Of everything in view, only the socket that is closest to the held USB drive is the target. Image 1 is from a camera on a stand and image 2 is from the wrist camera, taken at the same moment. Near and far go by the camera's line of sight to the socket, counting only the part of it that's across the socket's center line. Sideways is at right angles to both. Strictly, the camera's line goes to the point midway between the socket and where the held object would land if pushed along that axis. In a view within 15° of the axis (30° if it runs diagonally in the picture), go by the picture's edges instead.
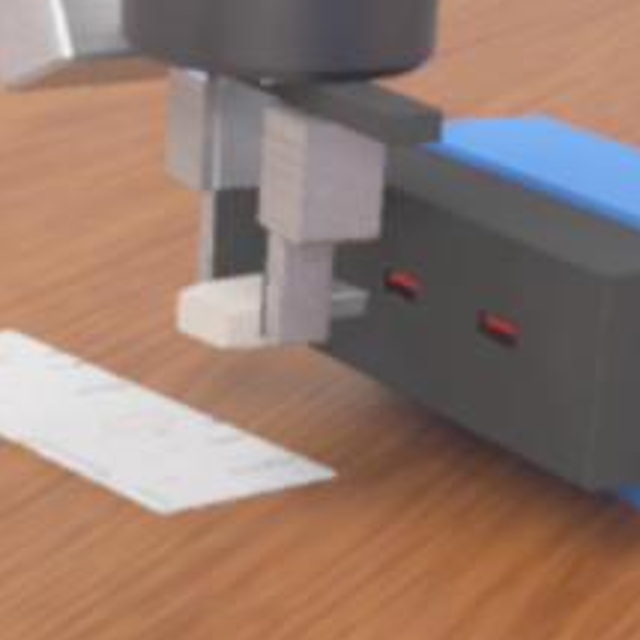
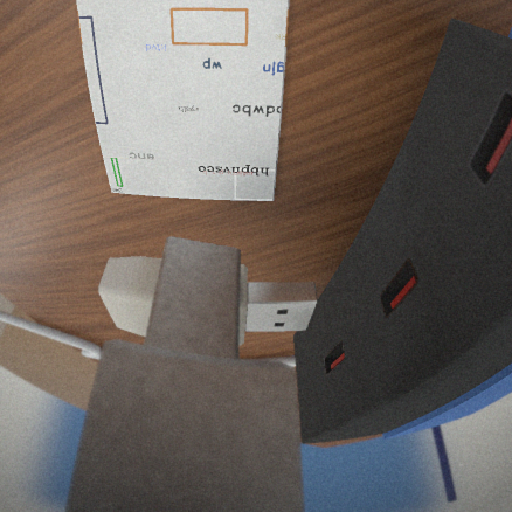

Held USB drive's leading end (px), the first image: [347, 295]
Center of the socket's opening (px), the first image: [399, 284]
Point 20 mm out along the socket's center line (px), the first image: [317, 293]
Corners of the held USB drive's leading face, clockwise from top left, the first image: [328, 277], [367, 291], [365, 313], [327, 299]
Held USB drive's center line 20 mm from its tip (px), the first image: [270, 308]
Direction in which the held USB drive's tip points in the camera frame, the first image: [0.78, -0.20, 0.60]
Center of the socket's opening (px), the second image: [397, 289]
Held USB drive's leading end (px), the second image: [310, 307]
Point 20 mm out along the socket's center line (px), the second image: [298, 290]
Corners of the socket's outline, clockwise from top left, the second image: [409, 259], [417, 281], [386, 316], [380, 296]
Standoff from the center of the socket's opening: 16.1 mm
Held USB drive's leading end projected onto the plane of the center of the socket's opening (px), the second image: [386, 305]
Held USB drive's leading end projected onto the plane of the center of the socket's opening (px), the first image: [413, 288]
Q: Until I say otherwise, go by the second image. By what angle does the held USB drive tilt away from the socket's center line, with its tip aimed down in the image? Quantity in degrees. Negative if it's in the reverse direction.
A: -4
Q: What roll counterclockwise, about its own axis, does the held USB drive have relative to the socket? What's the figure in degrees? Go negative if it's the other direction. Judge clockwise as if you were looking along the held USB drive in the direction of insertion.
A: 0
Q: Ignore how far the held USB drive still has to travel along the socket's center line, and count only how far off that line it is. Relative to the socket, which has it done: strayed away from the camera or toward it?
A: away
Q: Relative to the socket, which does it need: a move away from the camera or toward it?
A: toward
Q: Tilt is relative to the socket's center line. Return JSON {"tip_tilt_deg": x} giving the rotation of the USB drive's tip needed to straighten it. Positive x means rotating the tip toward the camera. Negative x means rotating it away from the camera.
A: {"tip_tilt_deg": -7}
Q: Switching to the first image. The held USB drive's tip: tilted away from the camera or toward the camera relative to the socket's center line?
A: Away
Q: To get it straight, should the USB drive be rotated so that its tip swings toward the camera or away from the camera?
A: Toward the camera
